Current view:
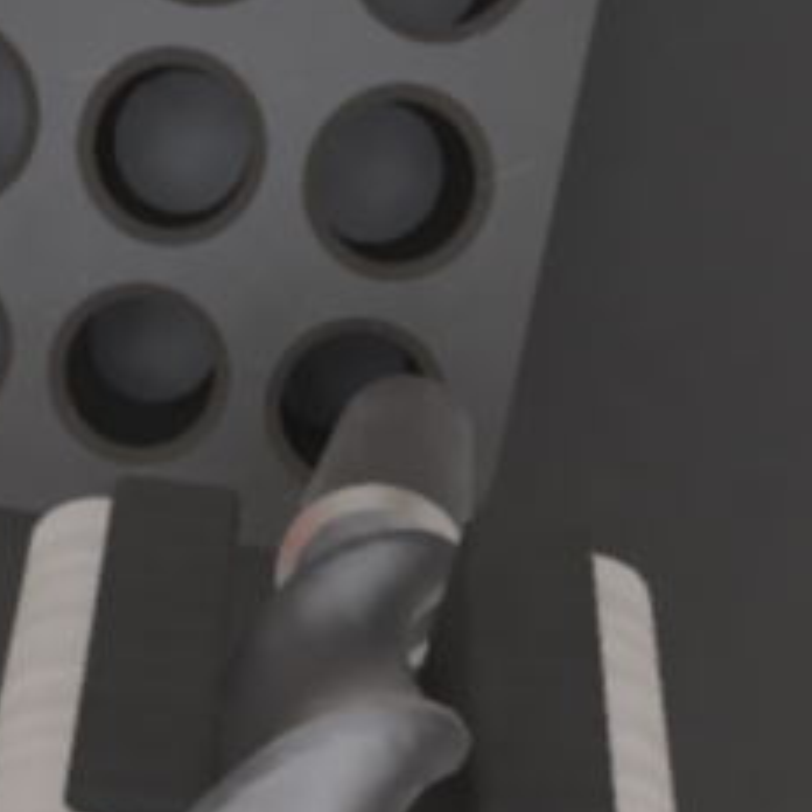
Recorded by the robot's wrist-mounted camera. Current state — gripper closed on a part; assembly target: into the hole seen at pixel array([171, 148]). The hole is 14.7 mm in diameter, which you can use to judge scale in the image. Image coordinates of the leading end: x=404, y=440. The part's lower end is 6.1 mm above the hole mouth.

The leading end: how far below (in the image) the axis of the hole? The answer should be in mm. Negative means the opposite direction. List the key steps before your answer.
Leading end at x=404, y=440, hole at x=171, y=148
Gap along the axis ≈ 6.1 mm
Pushed straight in, it lands at x=398, y=428
Its miss has a component of 279.2 px down in the image
Scale that way ≈ 10.85 px/mm
Offset = 279.2 / 10.85 = 25.7 mm
Answer: 25.7
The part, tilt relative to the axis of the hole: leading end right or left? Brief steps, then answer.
Leading end at x=404, y=440
50 mm back along its center line: x=373, y=578
If it were straight, that would be at x=478, y=589
The difference has a component of 103.9 px left
At about 15.72 px/mm, that's 103.9 / 15.72 = 6.6 mm
Its rear end leans asin(6.6 / 50) = 8° that way, so its leading end points right
Answer: right
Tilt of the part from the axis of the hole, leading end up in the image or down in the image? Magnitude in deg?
down, 1°
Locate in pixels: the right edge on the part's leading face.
x=459, y=442
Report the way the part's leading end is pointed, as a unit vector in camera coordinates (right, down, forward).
[0.18, -0.30, 0.94]
